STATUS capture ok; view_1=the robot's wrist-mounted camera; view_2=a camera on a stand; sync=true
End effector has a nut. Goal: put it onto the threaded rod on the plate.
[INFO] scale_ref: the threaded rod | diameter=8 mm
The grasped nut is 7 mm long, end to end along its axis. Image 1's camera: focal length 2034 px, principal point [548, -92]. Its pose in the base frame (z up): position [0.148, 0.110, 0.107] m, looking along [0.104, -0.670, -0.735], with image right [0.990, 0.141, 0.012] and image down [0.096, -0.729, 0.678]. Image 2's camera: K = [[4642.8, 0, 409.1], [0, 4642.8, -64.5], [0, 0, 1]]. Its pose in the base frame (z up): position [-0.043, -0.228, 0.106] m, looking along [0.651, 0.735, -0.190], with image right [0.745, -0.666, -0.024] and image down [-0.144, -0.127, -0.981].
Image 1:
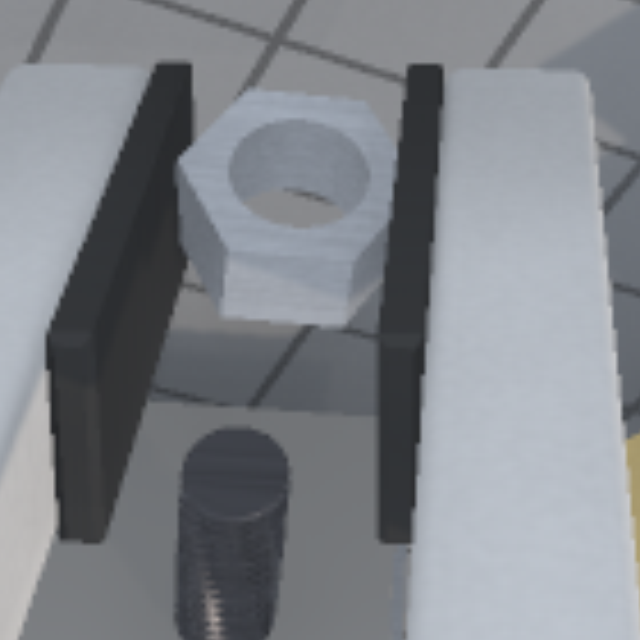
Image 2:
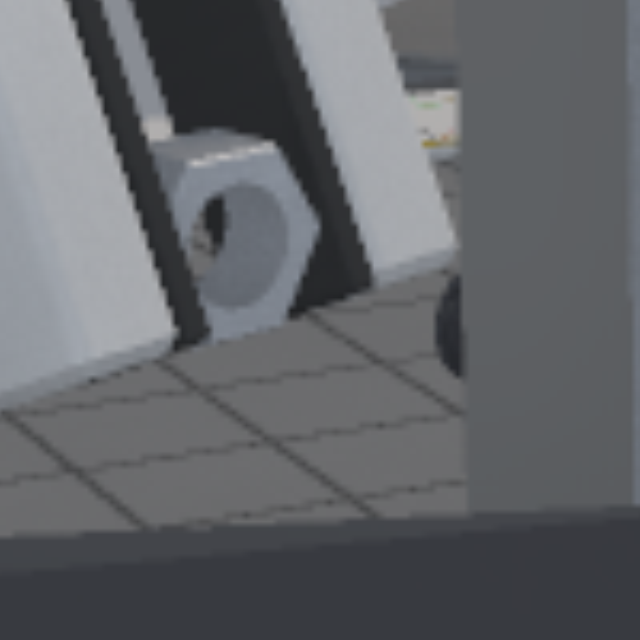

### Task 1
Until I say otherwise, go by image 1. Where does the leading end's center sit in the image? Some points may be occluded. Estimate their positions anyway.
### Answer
[290, 242]
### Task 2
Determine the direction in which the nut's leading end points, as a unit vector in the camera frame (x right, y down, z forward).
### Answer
[-0.17, 0.73, 0.66]
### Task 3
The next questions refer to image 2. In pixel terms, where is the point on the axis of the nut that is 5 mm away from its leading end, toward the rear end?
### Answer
[192, 233]
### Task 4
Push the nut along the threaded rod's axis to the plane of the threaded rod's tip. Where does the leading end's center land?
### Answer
[505, 319]
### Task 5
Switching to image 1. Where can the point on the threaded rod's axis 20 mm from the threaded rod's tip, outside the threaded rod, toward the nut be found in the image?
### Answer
[247, 304]
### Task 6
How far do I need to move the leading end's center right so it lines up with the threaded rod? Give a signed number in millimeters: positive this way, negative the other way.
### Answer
-2.4
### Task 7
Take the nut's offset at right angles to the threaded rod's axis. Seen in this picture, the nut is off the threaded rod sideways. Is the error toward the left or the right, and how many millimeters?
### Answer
Toward the right, 2.4 mm
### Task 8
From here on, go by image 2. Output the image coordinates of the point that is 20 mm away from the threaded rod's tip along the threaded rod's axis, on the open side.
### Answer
[271, 262]
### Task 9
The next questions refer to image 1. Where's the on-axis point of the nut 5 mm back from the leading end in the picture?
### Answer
[296, 191]
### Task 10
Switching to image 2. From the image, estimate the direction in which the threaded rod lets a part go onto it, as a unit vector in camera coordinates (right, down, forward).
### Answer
[0.67, 0.13, -0.73]
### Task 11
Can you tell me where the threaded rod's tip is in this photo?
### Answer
[477, 319]
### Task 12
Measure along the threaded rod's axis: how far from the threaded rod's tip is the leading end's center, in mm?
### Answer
26.2 mm
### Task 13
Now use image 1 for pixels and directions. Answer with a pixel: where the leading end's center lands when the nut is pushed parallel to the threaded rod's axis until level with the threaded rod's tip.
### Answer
[269, 467]
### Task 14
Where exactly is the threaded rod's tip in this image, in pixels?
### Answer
[235, 471]
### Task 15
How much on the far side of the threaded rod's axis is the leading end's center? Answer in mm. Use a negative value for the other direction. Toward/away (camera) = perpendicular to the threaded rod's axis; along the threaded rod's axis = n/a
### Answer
0.4
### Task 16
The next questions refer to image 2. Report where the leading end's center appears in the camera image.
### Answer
[238, 246]
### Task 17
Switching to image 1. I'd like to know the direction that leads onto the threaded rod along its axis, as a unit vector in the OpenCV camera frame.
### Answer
[-0.14, 0.73, 0.67]
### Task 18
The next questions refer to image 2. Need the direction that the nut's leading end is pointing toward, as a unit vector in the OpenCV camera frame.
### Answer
[0.65, 0.12, -0.75]
